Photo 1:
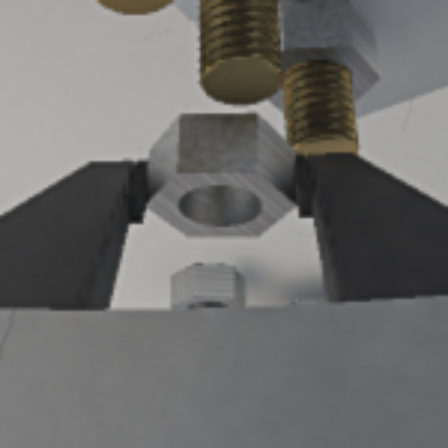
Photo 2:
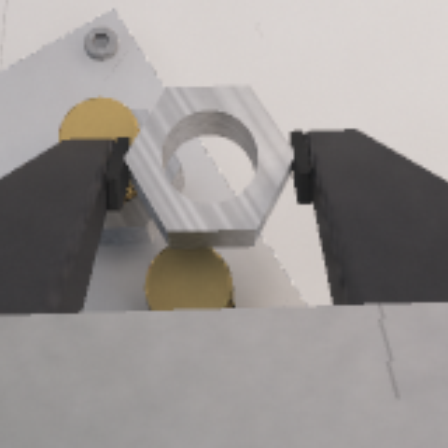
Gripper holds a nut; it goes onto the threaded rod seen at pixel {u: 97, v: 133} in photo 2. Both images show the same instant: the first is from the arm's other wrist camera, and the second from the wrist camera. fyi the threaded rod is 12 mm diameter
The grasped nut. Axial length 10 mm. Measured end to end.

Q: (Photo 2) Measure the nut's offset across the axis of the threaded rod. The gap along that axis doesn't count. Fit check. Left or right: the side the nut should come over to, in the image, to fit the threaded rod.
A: Left

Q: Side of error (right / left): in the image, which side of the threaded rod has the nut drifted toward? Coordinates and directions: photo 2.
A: Right

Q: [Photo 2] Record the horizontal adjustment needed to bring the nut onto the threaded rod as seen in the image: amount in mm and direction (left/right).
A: 14 mm left

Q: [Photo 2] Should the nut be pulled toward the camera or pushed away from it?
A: pushed

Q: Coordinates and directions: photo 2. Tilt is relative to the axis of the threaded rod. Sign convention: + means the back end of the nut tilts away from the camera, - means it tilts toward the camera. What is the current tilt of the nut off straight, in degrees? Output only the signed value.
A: -2.4

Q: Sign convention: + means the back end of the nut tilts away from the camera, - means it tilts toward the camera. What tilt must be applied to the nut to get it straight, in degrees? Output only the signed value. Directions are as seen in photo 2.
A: +2.4

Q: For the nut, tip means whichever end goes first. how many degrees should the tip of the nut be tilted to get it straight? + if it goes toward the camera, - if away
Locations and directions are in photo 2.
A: +2.4°
